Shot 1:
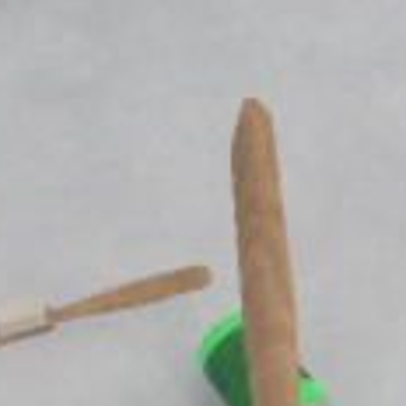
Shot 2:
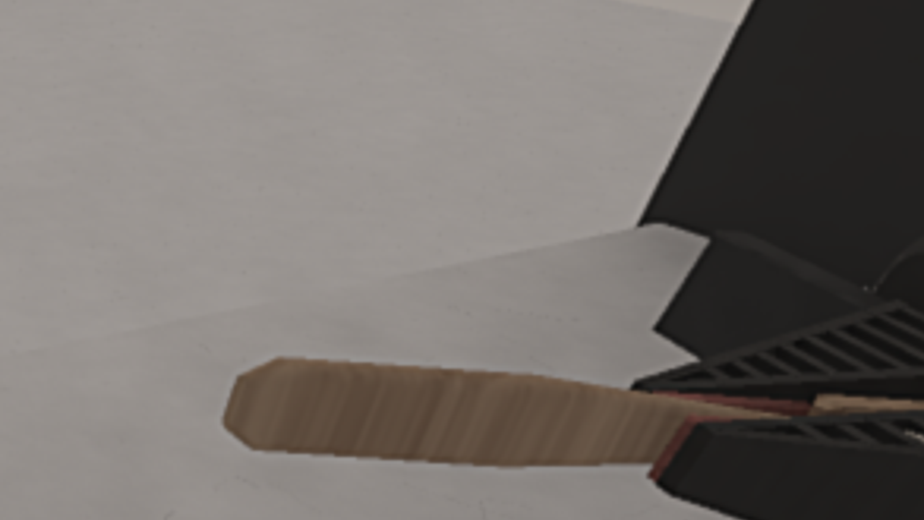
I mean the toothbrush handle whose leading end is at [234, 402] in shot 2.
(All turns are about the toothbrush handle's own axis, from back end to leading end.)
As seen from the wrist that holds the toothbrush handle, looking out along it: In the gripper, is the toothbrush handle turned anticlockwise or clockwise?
clockwise

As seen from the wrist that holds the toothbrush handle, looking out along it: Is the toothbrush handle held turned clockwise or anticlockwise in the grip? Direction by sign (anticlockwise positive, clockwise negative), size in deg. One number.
-7.9

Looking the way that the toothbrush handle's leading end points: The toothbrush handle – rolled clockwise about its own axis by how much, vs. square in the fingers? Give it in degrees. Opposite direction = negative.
7.9

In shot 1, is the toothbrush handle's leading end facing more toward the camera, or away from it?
away

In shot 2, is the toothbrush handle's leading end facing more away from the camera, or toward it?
toward
